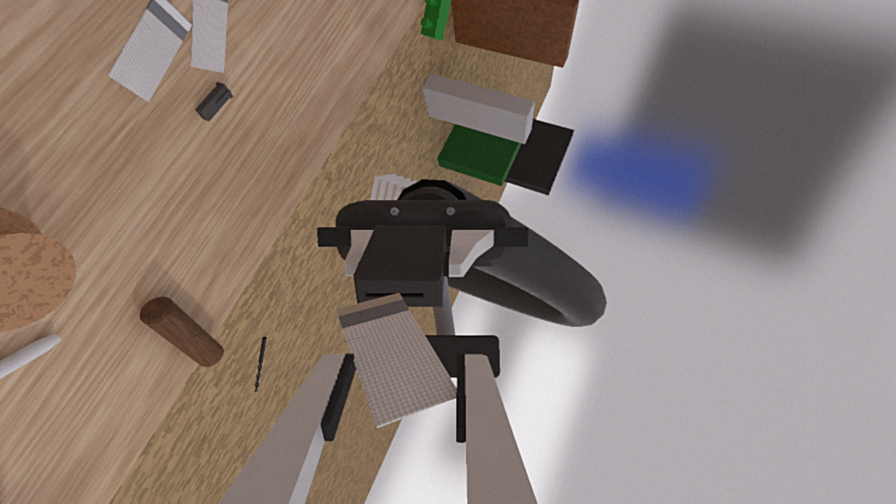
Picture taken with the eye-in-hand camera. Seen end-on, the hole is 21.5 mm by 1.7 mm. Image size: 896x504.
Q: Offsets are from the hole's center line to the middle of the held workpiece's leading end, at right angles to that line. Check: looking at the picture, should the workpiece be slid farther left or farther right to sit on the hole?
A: Farther right
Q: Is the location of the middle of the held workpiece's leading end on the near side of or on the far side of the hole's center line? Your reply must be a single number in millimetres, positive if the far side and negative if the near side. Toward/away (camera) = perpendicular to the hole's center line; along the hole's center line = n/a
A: -5.9
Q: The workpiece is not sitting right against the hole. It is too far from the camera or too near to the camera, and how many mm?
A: Too near to the camera, by 5.9 mm.
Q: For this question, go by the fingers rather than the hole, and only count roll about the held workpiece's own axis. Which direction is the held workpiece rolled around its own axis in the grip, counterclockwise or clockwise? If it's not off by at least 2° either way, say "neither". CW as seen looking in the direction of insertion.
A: neither
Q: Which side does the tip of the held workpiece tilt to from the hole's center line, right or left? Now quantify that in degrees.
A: Left, 25°
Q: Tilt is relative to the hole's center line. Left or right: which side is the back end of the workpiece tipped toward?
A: Right
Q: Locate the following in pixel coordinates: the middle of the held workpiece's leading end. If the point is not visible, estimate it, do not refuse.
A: [368, 302]
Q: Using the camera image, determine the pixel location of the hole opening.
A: [394, 295]
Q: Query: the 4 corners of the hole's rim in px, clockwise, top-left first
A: [364, 293], [423, 293], [423, 297], [365, 296]
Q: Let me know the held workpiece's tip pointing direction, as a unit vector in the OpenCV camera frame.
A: [-0.42, -0.45, 0.78]
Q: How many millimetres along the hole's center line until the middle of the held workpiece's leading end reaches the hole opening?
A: 16.1 mm
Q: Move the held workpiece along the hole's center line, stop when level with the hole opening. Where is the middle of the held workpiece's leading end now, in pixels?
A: [377, 276]
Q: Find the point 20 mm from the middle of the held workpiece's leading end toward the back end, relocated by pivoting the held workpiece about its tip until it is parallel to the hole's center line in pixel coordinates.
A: [354, 343]
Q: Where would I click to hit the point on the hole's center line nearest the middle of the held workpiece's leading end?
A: [387, 322]
